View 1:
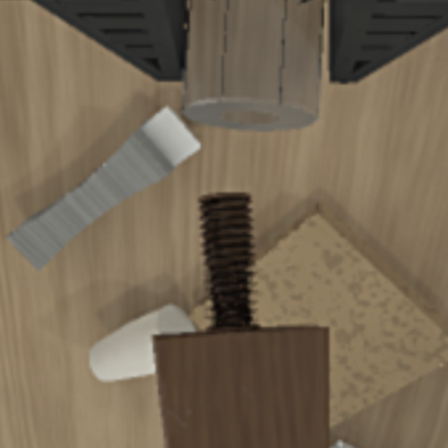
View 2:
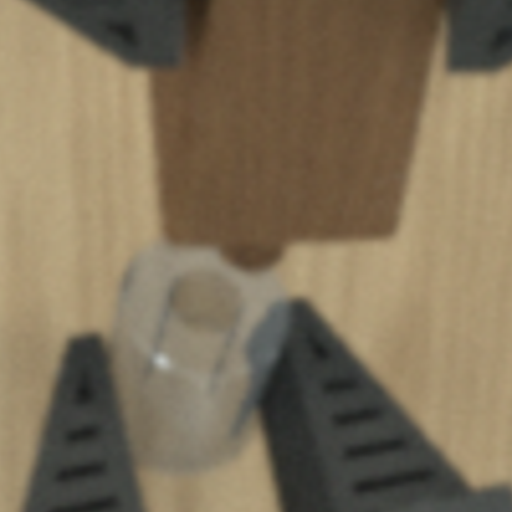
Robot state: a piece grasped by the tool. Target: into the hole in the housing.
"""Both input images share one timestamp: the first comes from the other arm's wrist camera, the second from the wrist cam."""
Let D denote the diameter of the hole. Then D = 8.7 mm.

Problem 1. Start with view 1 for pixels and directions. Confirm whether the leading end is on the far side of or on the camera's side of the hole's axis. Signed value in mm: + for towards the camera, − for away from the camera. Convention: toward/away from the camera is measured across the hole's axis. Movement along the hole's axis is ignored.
0.2
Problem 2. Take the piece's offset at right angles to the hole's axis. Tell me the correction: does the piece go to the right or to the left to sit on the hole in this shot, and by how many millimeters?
To the right, 2.9 millimeters
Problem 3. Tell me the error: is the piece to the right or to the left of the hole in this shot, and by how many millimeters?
To the left, 2.9 millimeters
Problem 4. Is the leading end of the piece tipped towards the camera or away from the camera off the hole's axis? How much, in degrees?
away, 3°
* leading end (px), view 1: (224, 196)
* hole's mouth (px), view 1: (249, 117)
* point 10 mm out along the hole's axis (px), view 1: (245, 186)
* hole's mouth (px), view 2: (206, 301)
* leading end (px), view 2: (251, 242)
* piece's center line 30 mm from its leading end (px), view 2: (284, 72)
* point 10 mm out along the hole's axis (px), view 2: (222, 252)
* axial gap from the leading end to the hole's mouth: 11.6 mm
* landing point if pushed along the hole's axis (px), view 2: (230, 299)
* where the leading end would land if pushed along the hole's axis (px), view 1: (229, 116)
